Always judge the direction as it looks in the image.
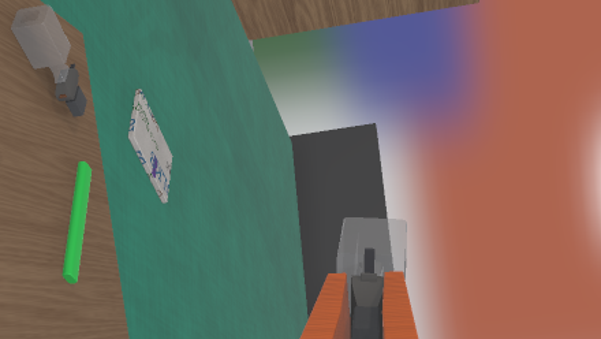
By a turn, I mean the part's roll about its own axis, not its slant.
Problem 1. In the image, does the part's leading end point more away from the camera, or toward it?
away
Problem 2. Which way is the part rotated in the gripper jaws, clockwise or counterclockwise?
clockwise
